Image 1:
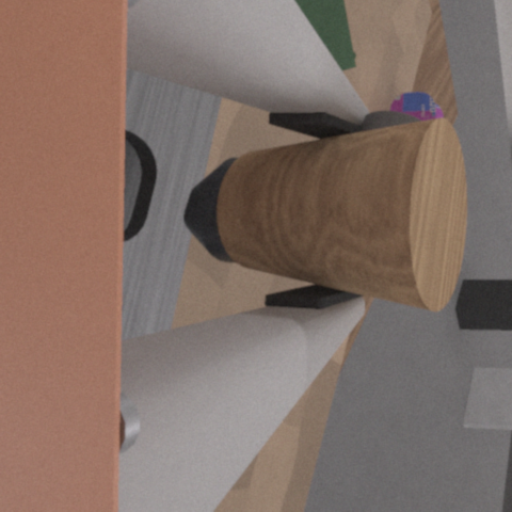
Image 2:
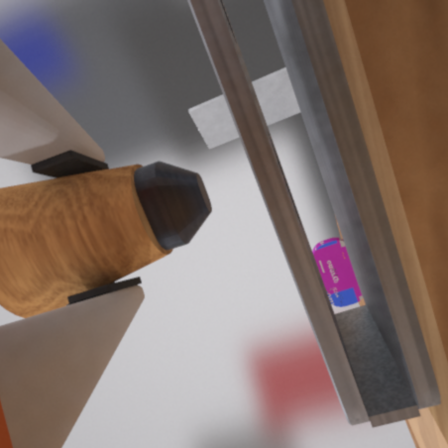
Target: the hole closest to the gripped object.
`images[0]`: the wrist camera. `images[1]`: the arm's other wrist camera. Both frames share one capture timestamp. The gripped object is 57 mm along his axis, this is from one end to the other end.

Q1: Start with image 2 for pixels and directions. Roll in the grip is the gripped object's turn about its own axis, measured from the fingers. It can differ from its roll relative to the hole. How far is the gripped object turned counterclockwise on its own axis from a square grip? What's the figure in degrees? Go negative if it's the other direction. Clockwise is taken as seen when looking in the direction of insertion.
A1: -20
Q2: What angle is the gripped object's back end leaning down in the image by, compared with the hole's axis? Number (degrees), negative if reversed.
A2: -2
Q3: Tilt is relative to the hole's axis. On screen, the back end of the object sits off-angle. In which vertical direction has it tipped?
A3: Up
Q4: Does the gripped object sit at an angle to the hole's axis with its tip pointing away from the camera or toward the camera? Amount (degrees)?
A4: away, 1°
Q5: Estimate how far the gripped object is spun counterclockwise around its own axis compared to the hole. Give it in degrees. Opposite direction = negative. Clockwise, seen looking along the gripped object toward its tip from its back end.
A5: -3
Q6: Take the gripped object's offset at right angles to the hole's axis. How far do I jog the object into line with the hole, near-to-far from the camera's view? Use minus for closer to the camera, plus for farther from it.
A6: -4.2 mm
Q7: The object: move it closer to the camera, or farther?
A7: Closer
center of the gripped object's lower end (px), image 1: (199, 208)
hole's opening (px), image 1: (119, 185)
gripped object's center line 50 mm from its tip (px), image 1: (409, 213)
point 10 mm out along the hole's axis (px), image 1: (158, 184)
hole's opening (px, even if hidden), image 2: (269, 188)
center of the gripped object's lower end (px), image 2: (204, 192)
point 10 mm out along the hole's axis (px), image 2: (233, 201)
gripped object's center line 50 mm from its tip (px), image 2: (45, 246)
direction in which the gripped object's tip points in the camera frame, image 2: [0.94, -0.29, -0.16]
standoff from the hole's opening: 17.1 mm
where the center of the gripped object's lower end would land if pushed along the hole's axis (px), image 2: (264, 170)
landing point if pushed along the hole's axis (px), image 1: (132, 209)
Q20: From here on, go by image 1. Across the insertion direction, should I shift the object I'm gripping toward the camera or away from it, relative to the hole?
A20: I should shift it toward the camera.
